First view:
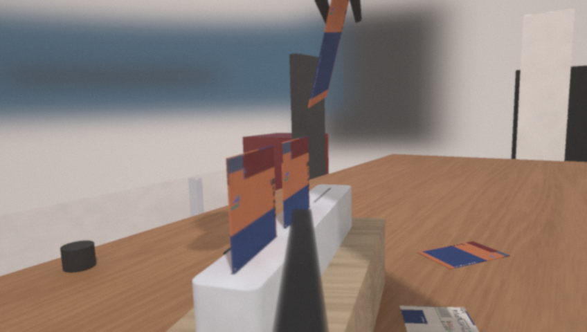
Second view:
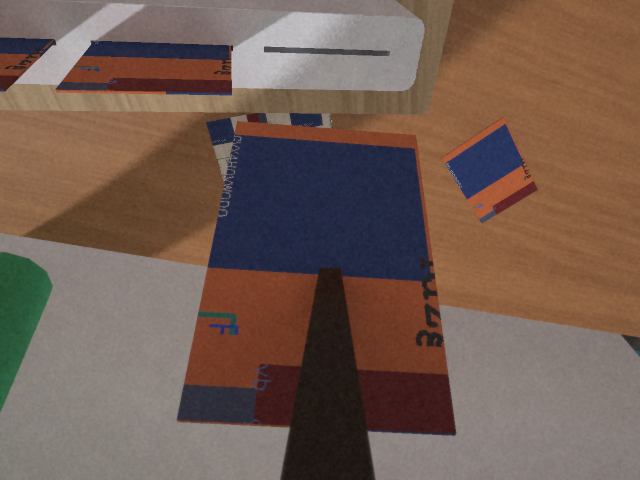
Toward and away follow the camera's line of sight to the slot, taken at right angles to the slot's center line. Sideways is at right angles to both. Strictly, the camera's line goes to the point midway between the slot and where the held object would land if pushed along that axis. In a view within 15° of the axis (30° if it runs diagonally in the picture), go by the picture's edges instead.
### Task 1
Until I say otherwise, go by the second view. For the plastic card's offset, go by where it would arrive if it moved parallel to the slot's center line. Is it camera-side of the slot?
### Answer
Yes.
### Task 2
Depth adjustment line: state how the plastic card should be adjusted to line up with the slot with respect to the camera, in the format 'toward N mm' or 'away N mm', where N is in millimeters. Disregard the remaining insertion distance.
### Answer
away 5.8 mm
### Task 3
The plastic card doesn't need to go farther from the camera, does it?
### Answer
Yes, it does.
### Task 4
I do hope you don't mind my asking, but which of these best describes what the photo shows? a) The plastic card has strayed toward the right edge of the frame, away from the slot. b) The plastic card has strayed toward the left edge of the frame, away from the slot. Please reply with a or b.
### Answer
b
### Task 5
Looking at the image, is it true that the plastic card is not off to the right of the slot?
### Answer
Yes
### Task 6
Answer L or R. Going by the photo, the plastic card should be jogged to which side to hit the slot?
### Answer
R
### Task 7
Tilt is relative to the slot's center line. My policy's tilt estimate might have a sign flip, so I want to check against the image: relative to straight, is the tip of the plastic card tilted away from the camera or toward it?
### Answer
The tip is tilted toward the camera.
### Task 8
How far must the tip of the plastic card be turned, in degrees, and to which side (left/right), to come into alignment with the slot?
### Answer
16.1 degrees, left
